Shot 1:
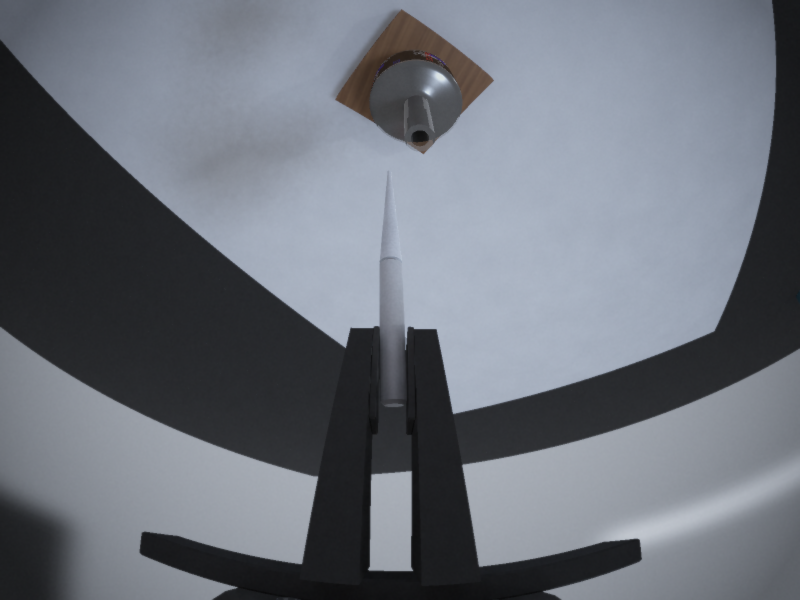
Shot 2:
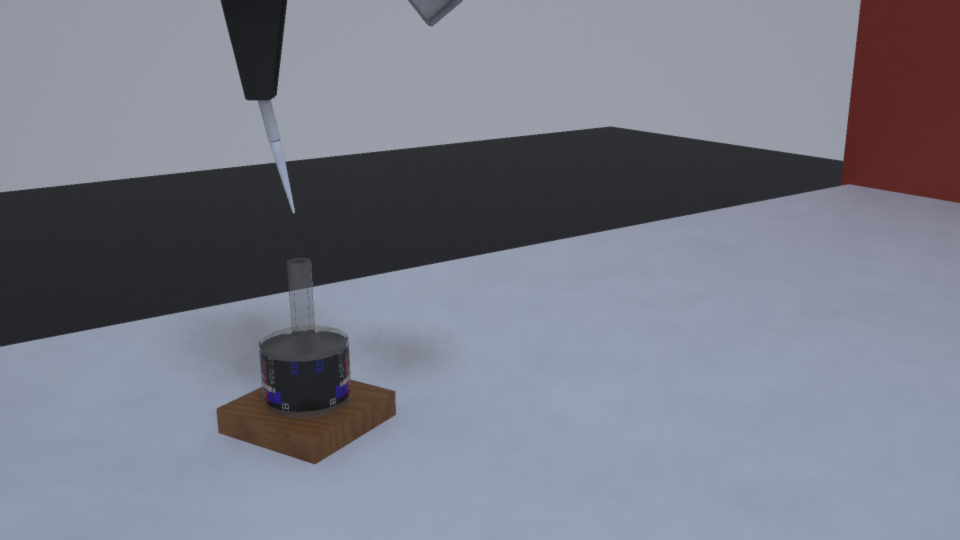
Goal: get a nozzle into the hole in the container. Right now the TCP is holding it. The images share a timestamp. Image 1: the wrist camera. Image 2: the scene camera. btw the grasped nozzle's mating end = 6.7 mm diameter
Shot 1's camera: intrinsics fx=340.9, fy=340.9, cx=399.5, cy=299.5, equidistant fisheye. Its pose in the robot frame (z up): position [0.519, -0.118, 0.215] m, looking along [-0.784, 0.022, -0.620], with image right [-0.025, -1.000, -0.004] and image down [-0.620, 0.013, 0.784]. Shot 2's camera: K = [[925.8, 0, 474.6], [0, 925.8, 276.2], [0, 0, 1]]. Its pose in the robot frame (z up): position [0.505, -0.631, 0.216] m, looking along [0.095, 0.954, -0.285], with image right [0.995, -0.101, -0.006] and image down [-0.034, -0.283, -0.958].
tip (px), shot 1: x=389, y=171
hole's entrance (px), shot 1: x=419, y=138
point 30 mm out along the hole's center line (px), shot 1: x=423, y=172
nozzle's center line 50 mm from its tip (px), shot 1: x=391, y=287
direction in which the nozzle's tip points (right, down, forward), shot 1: [-0.03, -0.88, 0.46]
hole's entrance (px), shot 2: x=299, y=261
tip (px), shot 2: x=293, y=212
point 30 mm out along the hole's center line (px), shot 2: x=295, y=208
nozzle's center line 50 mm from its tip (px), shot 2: x=271, y=126
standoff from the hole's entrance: 24.9 mm
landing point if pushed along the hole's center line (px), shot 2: x=296, y=255
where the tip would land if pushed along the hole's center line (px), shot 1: x=391, y=143
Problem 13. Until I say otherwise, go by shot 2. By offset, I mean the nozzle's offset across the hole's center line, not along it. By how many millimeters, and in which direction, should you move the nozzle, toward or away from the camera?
12.6 mm toward the camera
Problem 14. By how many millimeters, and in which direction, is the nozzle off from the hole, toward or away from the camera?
12.6 mm away from the camera
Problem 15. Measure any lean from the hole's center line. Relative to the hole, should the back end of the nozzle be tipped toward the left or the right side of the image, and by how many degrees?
Toward the right side, 10.8 degrees
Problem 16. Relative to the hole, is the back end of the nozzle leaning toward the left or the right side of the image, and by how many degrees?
Toward the left side, 10.8 degrees
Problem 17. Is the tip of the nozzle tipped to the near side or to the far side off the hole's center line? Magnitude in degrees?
far side, 0.6 deg
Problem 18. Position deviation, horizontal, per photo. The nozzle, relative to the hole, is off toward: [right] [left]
Left
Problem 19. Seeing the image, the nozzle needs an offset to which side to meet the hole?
The right
